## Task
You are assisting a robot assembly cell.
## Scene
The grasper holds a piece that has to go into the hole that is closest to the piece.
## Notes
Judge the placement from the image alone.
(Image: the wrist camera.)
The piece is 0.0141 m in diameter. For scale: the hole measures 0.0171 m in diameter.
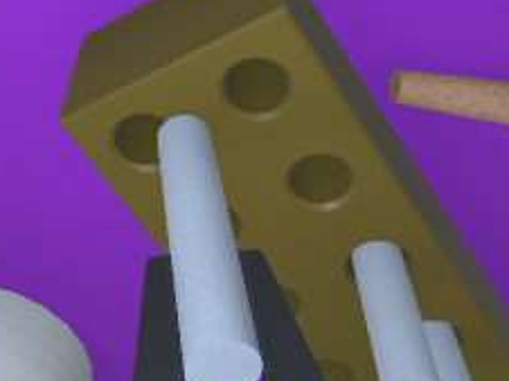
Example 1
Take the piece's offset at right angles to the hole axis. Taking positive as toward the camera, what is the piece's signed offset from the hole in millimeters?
+5 mm
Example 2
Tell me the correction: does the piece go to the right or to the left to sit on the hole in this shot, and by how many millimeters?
To the left, 10 millimeters
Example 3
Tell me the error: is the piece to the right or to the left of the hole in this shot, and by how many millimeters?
To the right, 10 millimeters
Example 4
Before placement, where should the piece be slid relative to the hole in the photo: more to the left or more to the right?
It should be slid more to the left.
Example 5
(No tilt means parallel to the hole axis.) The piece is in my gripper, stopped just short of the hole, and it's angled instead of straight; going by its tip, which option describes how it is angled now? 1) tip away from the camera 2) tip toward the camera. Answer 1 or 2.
1
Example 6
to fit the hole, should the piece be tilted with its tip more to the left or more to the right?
right
